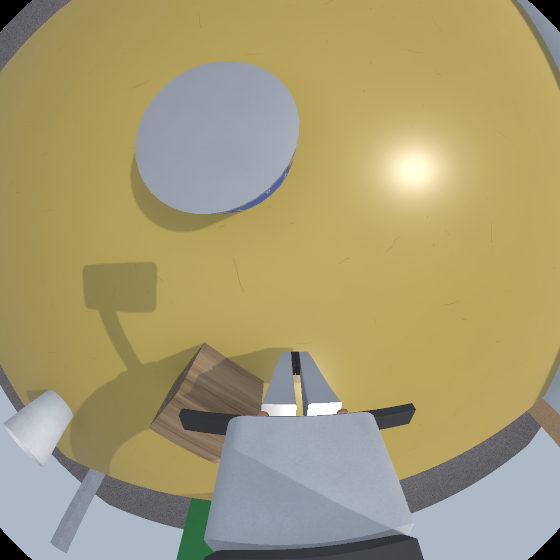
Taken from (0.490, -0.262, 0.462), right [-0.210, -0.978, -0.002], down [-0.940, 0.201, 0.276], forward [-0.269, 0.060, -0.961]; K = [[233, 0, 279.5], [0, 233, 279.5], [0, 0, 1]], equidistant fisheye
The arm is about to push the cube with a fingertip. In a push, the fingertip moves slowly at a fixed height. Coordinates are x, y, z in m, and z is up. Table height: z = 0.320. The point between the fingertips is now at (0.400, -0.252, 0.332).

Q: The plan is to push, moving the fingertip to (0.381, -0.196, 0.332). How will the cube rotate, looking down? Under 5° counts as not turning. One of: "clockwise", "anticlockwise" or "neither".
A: neither

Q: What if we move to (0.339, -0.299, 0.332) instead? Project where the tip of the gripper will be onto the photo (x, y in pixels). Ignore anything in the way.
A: (364, 400)
